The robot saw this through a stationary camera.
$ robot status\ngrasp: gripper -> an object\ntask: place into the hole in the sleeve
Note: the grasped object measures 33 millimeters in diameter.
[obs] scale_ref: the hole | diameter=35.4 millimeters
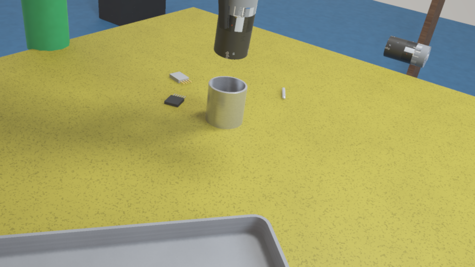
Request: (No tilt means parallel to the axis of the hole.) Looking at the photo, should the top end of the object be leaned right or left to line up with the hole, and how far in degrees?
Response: Left, 3°
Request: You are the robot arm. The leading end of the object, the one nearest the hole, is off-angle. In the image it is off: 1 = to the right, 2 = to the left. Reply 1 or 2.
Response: 2
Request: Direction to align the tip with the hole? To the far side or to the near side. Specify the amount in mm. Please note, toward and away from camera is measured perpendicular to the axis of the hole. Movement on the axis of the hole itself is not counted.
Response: Unclear from this view: probably between 6.0 mm to the near side and 4.0 mm to the far side. A closer look or another angle would help.
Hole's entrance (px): (228, 84)
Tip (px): (230, 51)
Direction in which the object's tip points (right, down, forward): [-0.15, 0.78, 0.61]
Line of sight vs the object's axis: 63°
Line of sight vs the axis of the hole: 65°
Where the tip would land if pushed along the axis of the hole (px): (226, 85)
